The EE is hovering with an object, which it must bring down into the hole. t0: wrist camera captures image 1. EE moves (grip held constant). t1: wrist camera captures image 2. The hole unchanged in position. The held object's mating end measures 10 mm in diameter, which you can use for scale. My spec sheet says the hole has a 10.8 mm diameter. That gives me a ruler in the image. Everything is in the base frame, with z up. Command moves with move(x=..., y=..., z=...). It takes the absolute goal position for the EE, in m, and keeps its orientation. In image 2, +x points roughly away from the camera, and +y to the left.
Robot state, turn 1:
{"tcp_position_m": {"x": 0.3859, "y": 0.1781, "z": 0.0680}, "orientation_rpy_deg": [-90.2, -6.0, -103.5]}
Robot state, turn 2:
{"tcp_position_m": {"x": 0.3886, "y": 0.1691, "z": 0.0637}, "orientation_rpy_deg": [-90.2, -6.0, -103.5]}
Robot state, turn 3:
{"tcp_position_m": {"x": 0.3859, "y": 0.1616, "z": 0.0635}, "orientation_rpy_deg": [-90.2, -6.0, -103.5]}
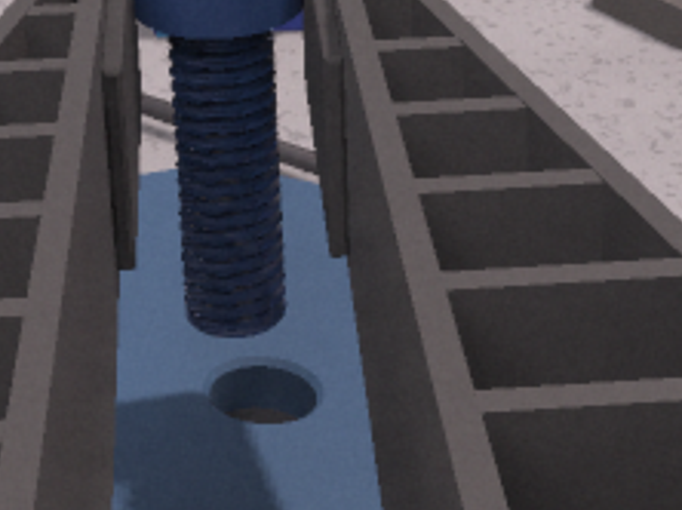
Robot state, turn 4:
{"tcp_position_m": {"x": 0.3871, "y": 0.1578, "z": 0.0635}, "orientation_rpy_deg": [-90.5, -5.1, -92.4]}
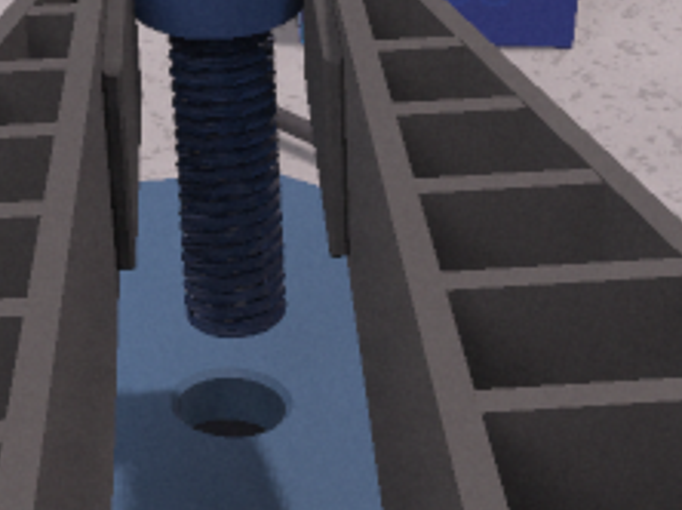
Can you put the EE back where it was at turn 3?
move(x=0.3859, y=0.1616, z=0.0635)
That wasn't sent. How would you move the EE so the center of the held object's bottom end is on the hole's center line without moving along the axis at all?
move(x=0.3886, y=0.1577, z=0.0635)
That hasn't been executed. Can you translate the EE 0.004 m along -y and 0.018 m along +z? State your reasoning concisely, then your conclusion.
Now at {"x": 0.3871, "y": 0.1578, "z": 0.0635}
Move by {"x": 0.0000, "y": -0.0040, "z": 0.0180}
x: 0.3871 + 0.0000 = 0.3871
y: 0.1578 - 0.0040 = 0.1538
z: 0.0635 + 0.0180 = 0.0815
So: move(x=0.3871, y=0.1538, z=0.0815)
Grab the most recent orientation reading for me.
[-90.5, -5.1, -92.4]
